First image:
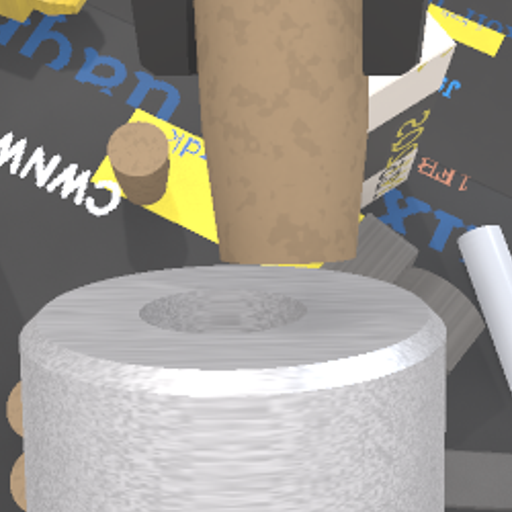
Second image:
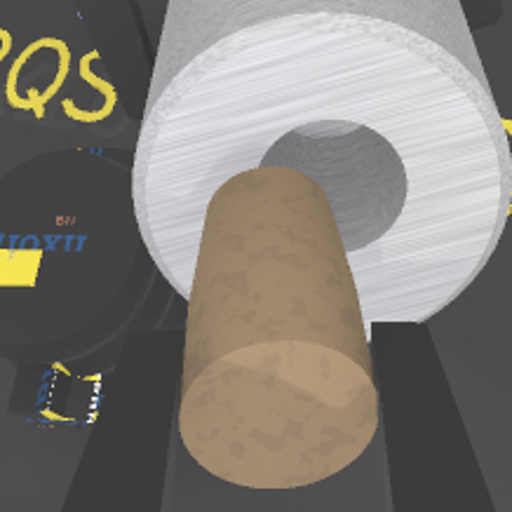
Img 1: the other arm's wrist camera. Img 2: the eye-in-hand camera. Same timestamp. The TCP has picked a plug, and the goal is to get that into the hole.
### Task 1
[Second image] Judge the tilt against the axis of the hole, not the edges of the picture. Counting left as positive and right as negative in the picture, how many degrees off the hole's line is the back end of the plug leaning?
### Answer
-2.5°
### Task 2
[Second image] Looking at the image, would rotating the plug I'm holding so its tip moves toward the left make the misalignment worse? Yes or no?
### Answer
Yes
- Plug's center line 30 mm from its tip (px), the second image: (279, 408)
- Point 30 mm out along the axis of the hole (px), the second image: (341, 337)
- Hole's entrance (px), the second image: (331, 187)
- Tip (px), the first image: (288, 257)
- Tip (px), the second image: (268, 217)
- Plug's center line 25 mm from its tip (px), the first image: (283, 50)
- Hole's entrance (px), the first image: (223, 310)
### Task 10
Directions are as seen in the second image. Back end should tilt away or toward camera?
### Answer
toward
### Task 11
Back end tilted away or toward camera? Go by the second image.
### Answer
away
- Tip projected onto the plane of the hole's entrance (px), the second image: (269, 187)
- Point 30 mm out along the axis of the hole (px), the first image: (219, 66)
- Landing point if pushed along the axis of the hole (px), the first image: (288, 314)
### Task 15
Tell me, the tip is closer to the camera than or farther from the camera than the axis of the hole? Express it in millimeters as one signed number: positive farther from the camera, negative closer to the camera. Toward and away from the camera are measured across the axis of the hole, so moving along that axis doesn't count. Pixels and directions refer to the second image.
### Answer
-0.3
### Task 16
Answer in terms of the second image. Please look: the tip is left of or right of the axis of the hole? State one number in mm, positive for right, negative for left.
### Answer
-8.4
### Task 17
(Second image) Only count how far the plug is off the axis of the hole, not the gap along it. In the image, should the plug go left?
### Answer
No
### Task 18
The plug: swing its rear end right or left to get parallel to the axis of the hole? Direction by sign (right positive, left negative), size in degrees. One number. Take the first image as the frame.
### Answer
0.7
